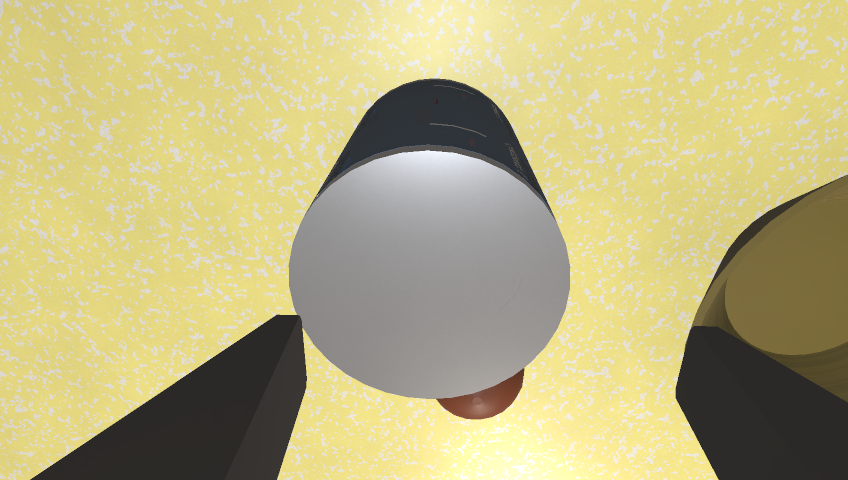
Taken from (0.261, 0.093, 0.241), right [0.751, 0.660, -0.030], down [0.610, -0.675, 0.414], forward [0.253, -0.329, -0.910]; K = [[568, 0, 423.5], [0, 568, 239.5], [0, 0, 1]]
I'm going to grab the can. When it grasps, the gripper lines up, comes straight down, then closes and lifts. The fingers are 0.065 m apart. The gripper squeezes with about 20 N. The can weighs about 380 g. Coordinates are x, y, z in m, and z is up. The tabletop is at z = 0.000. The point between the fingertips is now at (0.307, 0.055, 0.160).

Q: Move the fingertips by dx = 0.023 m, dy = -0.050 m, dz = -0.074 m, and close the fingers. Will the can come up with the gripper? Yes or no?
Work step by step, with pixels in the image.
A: Open fingertips: (321, 348) and (518, 353)
Their height above the table: 0.086 m
Way in: clear.
The fingers overlap it by 0.024 m from their tips.
They meet a corner or a slope.
That's too steep for friction to hold.
Answer: No

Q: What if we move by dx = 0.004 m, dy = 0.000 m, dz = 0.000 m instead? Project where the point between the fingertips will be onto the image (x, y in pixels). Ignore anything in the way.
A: (507, 366)

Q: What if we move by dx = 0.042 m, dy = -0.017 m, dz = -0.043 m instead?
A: (548, 385)

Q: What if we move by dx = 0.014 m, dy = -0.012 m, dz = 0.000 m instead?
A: (503, 435)
